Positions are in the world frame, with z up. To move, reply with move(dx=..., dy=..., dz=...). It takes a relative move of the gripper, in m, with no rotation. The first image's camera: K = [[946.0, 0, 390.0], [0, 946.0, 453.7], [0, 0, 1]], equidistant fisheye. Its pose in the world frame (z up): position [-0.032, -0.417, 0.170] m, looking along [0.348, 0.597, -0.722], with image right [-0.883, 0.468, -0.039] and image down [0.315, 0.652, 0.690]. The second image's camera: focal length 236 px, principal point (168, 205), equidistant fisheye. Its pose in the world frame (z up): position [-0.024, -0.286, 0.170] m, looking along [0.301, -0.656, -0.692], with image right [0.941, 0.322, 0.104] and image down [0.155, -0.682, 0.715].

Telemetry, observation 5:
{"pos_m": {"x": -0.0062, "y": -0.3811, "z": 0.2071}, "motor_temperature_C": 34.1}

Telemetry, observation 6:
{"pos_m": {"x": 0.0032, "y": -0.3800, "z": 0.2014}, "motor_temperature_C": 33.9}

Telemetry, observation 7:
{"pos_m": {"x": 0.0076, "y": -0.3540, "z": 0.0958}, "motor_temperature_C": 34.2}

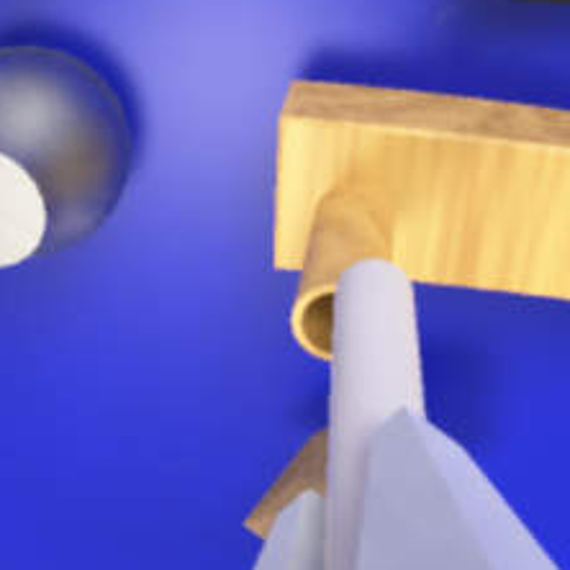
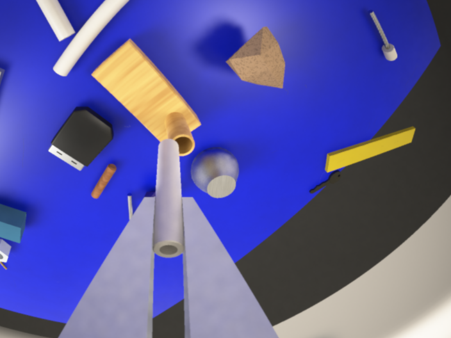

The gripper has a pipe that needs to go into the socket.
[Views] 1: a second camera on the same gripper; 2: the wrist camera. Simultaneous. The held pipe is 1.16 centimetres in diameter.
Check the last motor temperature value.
34.2 C
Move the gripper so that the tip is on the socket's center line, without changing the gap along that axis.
move(dx=0.0076, dy=0.0030, dz=0.0000)
